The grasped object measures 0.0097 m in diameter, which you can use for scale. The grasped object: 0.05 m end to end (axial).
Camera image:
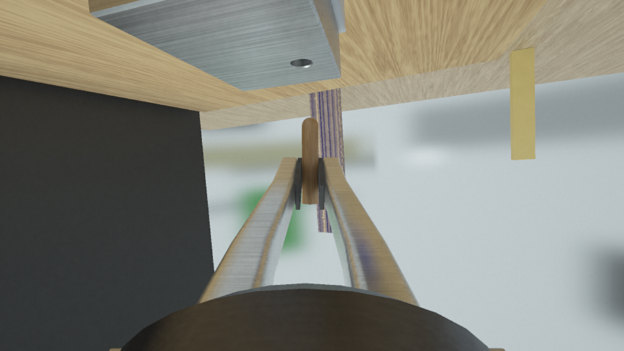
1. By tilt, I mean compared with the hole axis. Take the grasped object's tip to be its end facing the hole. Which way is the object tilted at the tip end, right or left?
Right

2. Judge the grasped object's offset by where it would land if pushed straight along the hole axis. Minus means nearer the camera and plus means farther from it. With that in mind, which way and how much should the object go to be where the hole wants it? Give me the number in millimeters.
-21.0 mm

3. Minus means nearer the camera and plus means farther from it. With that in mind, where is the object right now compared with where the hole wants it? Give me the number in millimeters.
+21.0 mm

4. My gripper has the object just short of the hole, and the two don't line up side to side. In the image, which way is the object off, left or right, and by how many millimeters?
Right, 2.7 mm
